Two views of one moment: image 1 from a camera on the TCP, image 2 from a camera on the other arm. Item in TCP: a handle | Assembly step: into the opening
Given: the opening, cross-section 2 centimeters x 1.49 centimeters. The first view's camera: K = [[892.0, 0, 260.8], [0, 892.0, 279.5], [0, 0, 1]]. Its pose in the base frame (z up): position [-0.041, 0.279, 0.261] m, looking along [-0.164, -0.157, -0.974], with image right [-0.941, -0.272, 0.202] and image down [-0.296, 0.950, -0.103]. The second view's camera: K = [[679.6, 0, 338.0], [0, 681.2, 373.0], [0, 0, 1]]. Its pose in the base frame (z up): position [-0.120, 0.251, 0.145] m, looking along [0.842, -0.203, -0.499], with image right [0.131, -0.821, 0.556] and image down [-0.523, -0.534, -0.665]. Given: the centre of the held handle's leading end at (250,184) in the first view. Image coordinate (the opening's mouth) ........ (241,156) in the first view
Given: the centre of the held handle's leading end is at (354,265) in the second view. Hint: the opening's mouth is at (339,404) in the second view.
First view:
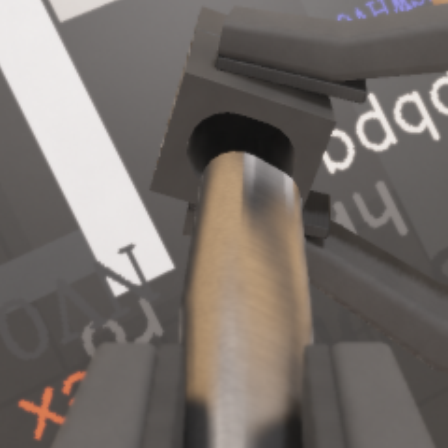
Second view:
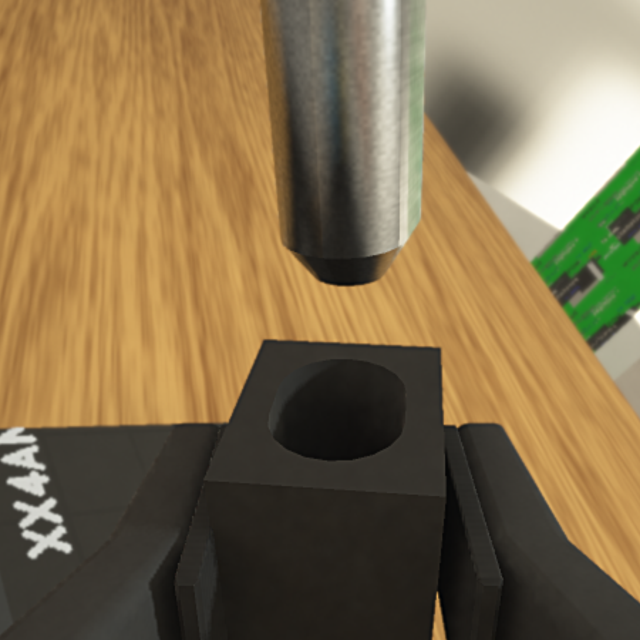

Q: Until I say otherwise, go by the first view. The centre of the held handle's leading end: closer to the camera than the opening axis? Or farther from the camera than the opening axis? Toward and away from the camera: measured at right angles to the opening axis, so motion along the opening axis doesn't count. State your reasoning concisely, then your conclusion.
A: The first view: leading end at (250,184), opening at (241,156)
The second view: leading end at (354,265), opening at (339,404)
Let g be the gap along the axis, d the offset away from the first view's camera, and s the offset to the right in the first view
s ≈ 1.7 mm
In the first view it looks 4.4 mm out along the axis: 0.33 g + 0.94 d - 0.01 s = 4.4
In the second view it looks 13.4 mm out along the axis: 0.83 g - 0.11 d - 0.55 s = 13.4
Solving: g = 17.1 mm, d = -1.3 mm
Answer: Closer
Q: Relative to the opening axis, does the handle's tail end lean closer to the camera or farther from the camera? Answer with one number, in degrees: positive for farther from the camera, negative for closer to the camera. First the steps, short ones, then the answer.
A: If it were straight, the handle would be seen about 21° from end-on
It's seen about 23° from end-on
Its tail end leans 23 - 21 = 2° farther from the camera, so its leading end points closer to the camera
Answer: 2
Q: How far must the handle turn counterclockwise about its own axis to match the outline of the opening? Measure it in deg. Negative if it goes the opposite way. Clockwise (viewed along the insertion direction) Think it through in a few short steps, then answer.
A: Across its leading end, its midline runs from (224,169) to (277,198)
Matched to the opening, that would run from (221,175) to (279,193)
So it's rolled about 12° clockwise
Answer: 12
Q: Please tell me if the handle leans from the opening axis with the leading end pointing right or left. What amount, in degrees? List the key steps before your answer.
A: Leading end at (250,184)
50 mm back along its center line: (245,352)
If it were straight, that would be at (251,342)
The difference has a component of 5.5 px left
At about 8.77 px/mm, that's 5.5 / 8.77 = 0.6 mm
Its tail end leans asin(0.6 / 50) = 1° that way, so its leading end points right
Answer: Right, 1 deg
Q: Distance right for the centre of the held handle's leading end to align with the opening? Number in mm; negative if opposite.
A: -1.7
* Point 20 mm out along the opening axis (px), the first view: (240,197)
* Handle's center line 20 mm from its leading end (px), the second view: (347,35)
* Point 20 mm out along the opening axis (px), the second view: (337,232)
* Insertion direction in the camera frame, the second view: [0.01, 0.85, 0.53]
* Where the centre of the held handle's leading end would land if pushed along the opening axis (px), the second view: (353,411)
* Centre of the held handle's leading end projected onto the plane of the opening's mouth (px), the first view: (250,149)
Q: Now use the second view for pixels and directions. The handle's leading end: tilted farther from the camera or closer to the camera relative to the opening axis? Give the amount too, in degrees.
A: 0 deg
